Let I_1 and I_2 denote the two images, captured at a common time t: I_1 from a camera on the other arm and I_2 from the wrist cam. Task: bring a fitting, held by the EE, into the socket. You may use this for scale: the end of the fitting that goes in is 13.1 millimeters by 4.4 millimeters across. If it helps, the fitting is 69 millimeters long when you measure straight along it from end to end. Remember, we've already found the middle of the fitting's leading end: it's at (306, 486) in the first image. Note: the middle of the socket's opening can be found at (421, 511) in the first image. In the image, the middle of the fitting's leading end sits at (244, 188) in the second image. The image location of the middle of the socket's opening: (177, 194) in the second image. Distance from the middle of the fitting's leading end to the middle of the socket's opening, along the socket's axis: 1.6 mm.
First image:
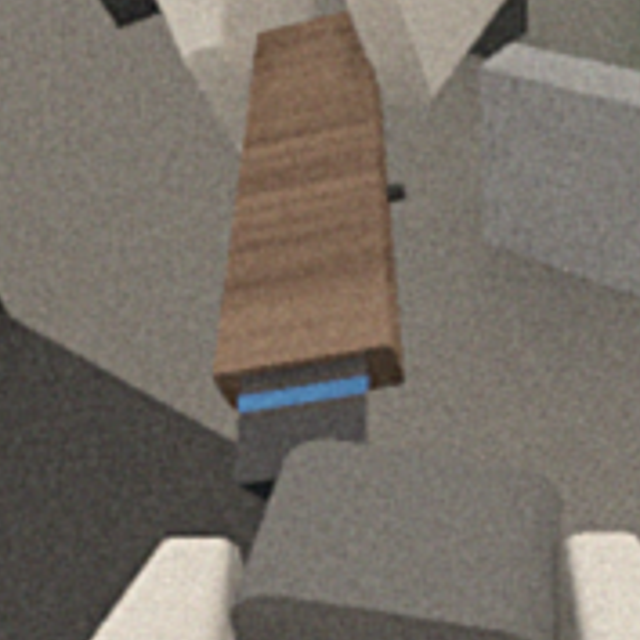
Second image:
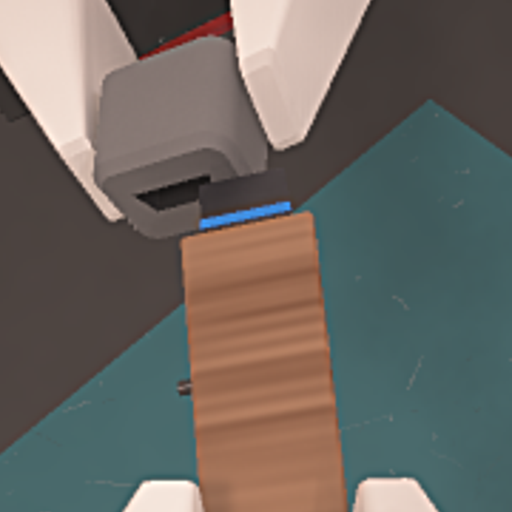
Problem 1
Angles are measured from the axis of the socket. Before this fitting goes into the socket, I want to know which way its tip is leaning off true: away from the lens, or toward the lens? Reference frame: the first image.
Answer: Away from the lens
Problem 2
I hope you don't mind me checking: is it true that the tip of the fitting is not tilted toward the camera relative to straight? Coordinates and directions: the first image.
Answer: Yes
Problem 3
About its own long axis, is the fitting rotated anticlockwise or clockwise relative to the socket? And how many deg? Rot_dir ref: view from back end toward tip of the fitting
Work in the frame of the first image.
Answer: 13° clockwise
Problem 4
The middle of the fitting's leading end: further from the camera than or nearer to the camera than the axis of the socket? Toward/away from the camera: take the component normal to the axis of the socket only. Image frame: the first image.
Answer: further
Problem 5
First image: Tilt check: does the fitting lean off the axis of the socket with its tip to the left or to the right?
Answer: right
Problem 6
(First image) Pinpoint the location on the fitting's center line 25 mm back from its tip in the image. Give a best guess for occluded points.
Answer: (311, 289)
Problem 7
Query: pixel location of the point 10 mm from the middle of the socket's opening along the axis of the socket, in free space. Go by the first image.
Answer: (437, 438)
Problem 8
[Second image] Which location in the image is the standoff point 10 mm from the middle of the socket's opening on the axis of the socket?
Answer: (173, 250)
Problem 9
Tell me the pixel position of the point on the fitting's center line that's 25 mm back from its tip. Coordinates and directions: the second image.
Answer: (255, 305)
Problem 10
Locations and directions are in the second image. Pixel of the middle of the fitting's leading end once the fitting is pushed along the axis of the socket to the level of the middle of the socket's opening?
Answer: (244, 179)
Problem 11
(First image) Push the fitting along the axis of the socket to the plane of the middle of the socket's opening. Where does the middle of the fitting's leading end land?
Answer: (302, 498)
